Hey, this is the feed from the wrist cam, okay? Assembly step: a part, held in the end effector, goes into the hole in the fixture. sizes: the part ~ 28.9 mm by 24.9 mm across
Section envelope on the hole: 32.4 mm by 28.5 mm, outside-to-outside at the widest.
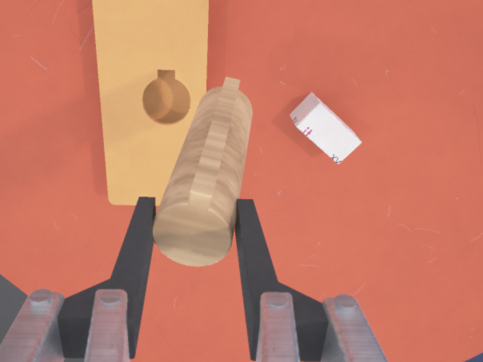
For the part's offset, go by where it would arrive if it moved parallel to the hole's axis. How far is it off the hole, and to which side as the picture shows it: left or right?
31 mm to the right

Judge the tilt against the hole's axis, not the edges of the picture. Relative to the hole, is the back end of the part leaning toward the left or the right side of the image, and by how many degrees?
Toward the left side, 8.9 degrees

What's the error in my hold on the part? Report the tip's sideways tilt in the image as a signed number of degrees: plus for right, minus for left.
8.9°

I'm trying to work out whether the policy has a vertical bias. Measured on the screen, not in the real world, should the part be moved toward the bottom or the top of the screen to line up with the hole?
Bottom

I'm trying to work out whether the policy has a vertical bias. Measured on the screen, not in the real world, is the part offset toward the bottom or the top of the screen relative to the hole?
Top

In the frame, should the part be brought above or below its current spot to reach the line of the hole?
Below

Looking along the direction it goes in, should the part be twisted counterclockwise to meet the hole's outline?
Yes.

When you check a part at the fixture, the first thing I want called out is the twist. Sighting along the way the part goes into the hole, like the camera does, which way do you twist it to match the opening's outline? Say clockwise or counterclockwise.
counterclockwise

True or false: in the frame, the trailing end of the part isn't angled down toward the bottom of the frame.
False

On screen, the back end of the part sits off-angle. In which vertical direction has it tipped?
Down

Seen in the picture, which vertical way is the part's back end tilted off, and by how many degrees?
Down, 7.5°
